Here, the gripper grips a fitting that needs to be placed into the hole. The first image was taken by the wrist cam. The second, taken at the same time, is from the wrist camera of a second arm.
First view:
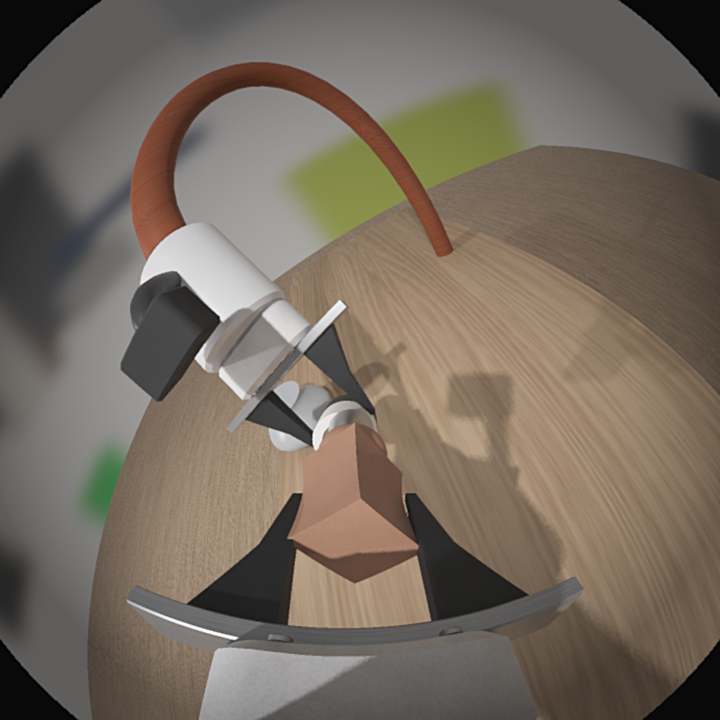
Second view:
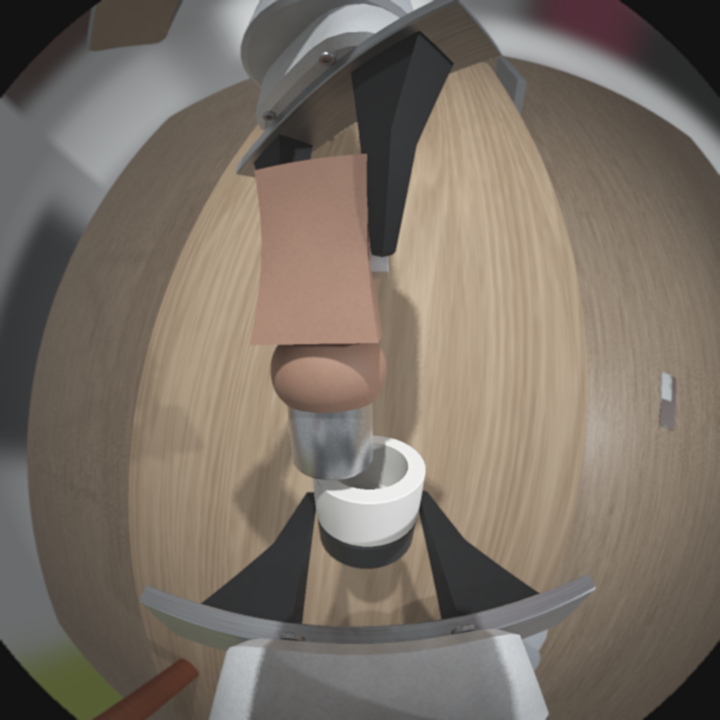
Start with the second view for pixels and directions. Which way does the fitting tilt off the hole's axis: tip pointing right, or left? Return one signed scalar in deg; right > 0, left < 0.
+1.1
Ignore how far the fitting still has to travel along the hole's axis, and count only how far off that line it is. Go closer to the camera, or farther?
Farther.
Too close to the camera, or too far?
Too close.
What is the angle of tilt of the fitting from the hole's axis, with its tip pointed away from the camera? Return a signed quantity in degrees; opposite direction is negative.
-7.6
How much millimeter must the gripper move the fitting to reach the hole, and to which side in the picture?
11.7 mm to the right
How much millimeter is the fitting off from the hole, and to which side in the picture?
11.7 mm to the left
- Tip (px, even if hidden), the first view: [351, 428]
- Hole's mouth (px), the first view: [344, 442]
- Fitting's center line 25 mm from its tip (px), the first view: [352, 452]
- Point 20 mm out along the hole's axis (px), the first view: [340, 459]
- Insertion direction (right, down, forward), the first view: [0.06, -0.20, 0.98]
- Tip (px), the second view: [332, 460]
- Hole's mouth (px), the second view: [368, 463]
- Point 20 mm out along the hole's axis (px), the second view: [370, 411]
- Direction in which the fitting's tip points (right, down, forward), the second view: [0.02, 0.99, 0.17]
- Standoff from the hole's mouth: 5.0 mm
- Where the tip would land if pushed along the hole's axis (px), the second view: [333, 472]
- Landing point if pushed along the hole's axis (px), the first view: [351, 424]
